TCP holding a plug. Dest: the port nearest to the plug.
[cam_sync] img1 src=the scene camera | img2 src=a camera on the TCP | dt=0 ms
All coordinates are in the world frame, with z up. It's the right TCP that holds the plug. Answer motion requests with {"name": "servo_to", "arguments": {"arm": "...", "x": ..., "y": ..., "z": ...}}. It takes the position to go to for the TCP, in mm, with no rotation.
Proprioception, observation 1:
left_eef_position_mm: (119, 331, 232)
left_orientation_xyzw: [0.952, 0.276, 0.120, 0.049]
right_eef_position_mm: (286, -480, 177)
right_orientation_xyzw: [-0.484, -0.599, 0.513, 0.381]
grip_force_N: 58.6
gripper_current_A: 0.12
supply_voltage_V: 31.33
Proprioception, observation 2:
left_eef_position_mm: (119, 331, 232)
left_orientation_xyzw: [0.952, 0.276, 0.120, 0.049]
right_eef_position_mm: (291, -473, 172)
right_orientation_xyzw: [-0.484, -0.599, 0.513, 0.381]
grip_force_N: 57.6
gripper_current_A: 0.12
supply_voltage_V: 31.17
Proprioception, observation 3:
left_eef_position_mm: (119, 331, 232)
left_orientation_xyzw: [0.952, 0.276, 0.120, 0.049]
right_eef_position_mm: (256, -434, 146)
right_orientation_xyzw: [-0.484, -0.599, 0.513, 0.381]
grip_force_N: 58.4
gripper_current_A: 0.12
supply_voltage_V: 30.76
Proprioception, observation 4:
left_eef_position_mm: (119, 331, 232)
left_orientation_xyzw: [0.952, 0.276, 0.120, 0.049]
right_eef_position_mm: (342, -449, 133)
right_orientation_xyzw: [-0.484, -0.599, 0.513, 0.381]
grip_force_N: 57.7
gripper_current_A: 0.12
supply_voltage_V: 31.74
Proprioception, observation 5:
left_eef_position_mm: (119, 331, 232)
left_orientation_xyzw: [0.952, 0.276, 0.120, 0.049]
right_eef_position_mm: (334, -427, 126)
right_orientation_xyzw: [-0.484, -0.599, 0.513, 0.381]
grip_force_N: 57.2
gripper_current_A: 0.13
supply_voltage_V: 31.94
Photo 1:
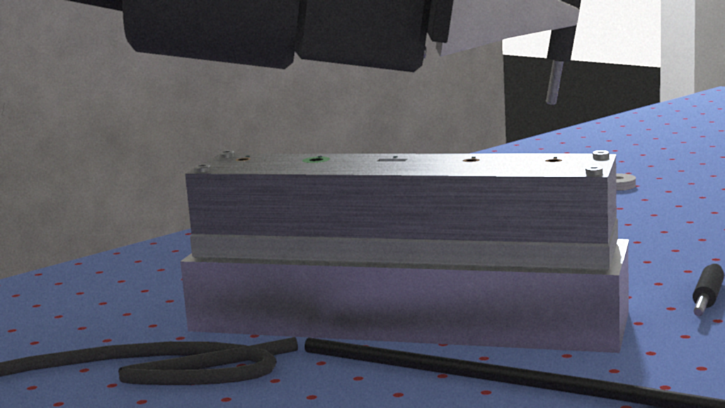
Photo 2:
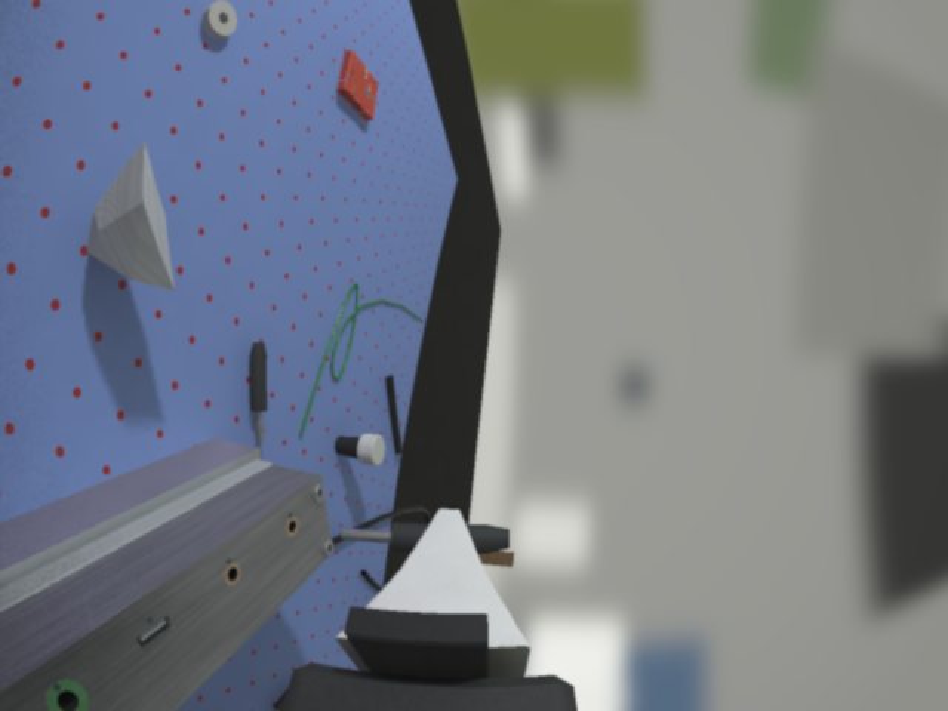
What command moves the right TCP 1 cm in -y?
{"name": "servo_to", "arguments": {"arm": "right", "x": 334, "y": -437, "z": 126}}

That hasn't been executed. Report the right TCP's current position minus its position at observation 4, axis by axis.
(-8, 22, -7)
